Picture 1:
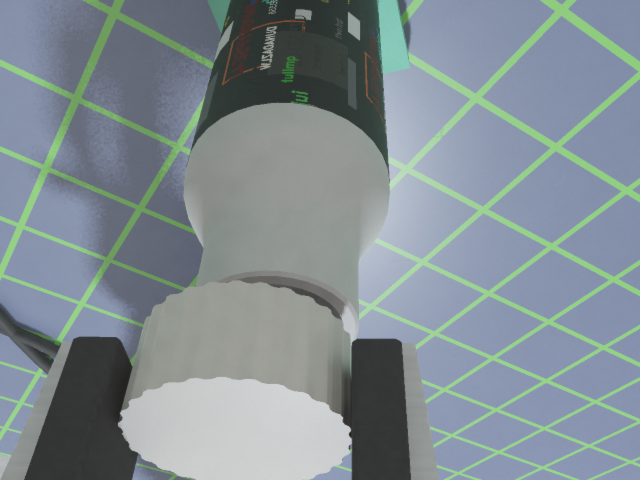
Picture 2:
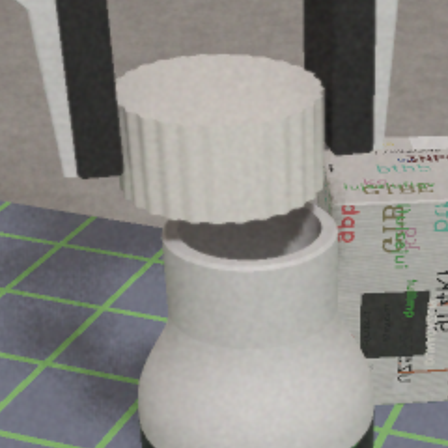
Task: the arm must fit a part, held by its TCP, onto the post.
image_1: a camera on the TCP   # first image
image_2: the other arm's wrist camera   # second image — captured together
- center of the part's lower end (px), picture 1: [248, 347]
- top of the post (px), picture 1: [274, 327]
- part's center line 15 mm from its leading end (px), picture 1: [237, 433]
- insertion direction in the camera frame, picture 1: [0.03, -0.72, 0.70]
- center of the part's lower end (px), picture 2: [223, 179]
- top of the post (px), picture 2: [250, 227]
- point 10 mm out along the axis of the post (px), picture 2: [247, 171]
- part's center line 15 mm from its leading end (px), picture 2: [218, 92]
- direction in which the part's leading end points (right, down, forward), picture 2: [-0.03, 0.83, 0.55]
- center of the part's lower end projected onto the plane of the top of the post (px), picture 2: [225, 217]
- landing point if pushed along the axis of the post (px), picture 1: [252, 312]

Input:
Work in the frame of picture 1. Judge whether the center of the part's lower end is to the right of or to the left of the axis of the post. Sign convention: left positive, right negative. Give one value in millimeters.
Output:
+4.1

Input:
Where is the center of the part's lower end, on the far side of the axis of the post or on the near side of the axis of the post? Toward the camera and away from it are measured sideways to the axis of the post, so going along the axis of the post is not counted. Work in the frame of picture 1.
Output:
near side

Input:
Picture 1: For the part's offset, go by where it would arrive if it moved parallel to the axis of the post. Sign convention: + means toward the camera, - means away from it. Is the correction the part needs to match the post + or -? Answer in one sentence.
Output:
The correction is -.

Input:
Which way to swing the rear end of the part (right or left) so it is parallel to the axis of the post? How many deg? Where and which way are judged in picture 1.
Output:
0°
